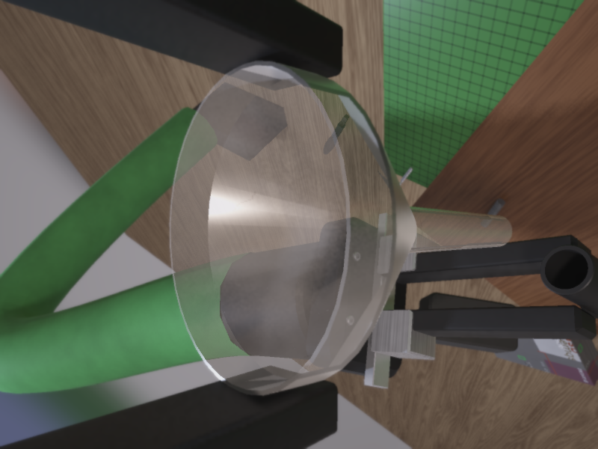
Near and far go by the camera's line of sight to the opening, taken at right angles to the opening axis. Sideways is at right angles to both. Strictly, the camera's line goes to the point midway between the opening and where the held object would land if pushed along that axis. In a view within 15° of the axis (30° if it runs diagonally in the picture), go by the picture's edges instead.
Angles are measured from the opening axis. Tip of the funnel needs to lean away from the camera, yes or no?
No
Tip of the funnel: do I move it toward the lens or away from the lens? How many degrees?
Toward the lens, 10.1°
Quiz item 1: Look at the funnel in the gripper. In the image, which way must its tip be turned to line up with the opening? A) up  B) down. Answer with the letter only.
B
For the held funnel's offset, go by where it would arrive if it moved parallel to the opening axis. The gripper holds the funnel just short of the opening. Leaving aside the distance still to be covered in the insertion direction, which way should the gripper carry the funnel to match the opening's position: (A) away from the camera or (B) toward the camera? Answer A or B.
B
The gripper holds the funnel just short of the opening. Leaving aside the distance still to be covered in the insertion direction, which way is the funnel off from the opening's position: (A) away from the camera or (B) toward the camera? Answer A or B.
A
